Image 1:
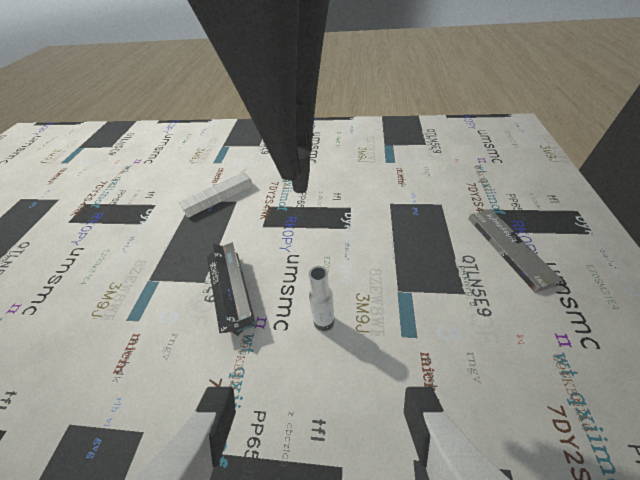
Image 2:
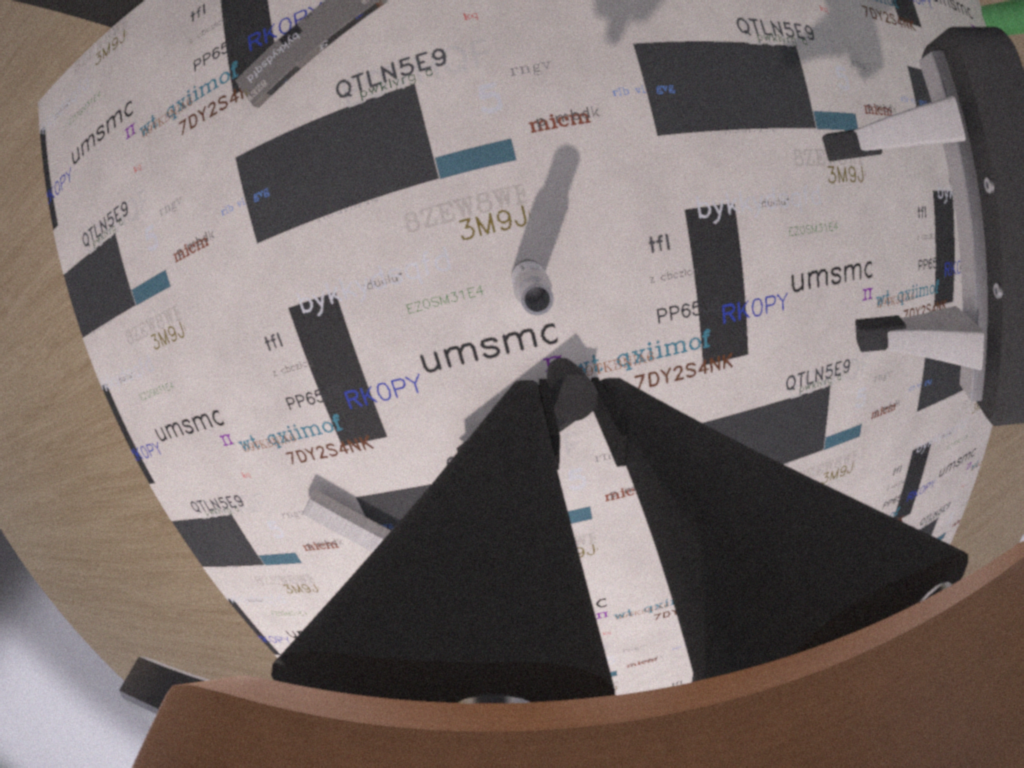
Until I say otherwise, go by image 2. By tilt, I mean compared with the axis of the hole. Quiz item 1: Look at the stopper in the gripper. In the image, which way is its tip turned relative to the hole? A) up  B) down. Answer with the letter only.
B
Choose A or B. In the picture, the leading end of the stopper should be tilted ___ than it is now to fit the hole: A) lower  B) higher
B
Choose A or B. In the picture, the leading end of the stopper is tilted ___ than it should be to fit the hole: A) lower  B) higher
A
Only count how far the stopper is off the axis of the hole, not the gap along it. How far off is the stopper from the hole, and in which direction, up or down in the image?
5 mm down
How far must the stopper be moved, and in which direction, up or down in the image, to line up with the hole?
5 mm up
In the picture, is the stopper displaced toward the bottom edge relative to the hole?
Yes
